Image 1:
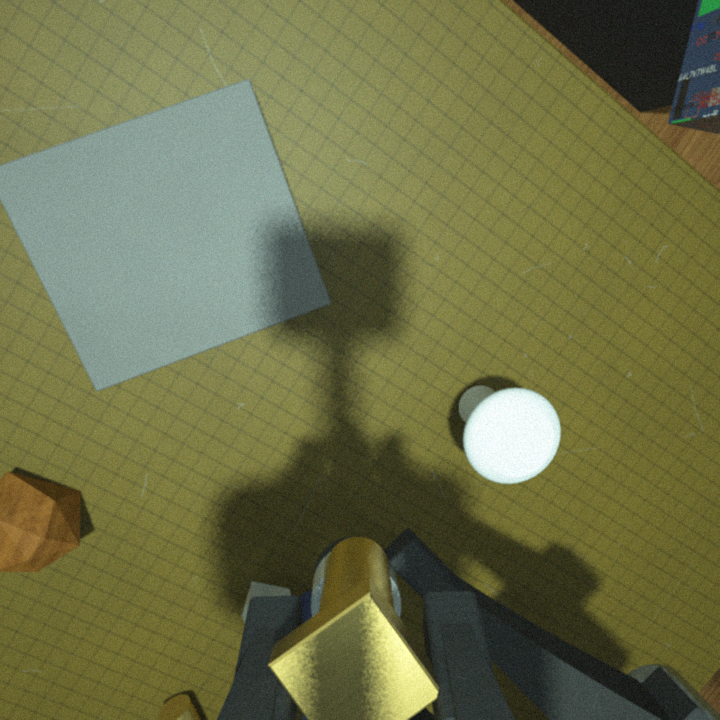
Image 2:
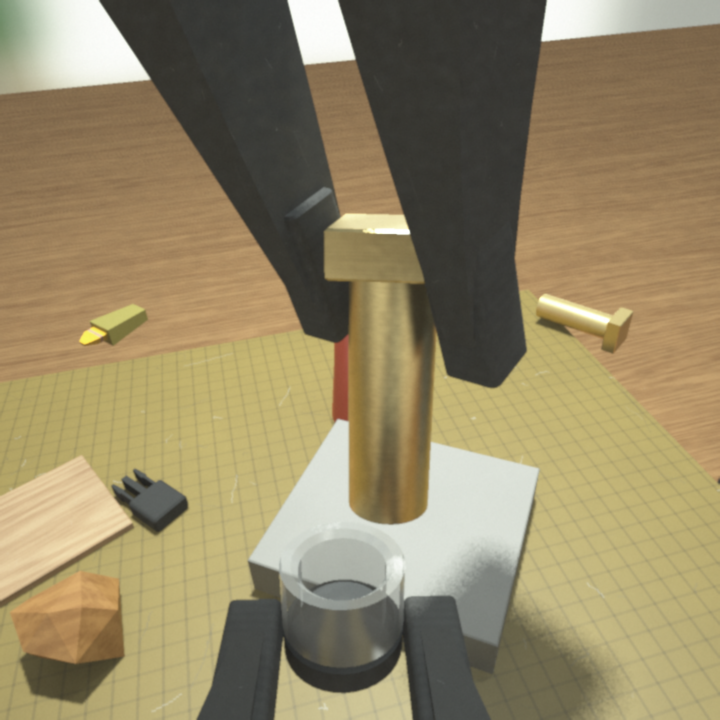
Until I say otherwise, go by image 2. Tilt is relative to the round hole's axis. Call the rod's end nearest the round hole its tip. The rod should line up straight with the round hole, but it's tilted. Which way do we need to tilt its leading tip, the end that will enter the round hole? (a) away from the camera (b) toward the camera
a
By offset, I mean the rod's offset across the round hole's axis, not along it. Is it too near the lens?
No
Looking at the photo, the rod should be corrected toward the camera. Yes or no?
Yes
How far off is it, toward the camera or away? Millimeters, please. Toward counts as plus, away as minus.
-10.5 mm
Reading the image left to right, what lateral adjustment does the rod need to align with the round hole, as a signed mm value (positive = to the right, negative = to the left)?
-9.6 mm
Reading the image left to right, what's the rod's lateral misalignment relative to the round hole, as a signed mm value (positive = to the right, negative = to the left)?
+9.6 mm
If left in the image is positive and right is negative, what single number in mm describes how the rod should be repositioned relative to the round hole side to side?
+9.6 mm
